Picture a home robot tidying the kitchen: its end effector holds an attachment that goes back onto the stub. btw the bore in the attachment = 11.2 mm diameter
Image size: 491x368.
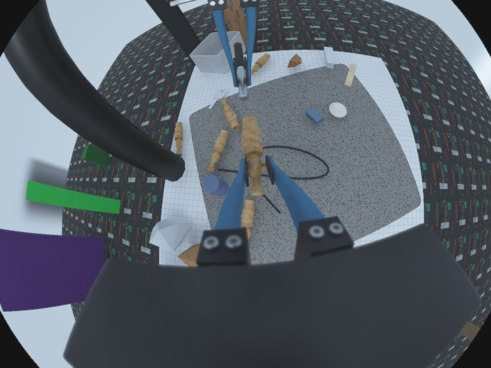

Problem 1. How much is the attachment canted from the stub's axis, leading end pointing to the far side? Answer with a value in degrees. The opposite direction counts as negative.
-1
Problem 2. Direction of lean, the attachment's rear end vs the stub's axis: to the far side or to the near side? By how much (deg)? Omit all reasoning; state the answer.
1 degree to the far side
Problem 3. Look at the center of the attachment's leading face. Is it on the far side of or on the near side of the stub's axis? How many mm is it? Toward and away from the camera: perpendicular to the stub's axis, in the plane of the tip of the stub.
1.3 mm to the near side
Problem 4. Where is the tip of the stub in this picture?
(244, 98)
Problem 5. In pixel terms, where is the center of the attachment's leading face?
(249, 120)
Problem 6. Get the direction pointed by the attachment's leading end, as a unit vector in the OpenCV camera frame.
[-0.08, -0.96, 0.26]
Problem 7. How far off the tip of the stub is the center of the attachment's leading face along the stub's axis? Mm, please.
34.1 mm
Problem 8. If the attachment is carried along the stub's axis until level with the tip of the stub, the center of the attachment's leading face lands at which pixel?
(246, 97)
